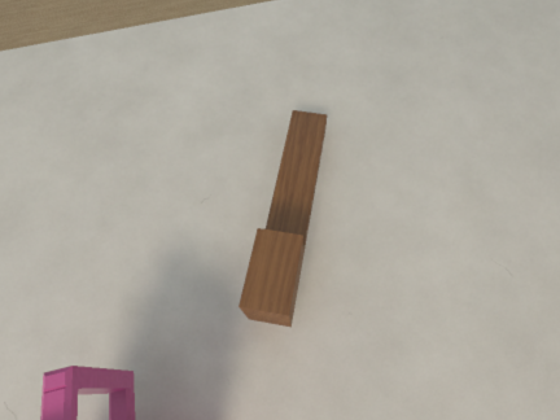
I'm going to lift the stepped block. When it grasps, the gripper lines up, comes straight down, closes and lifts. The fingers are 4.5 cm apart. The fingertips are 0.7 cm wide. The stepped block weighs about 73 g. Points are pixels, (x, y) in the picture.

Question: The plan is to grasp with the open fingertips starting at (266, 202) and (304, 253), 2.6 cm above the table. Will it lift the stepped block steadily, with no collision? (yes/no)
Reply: no
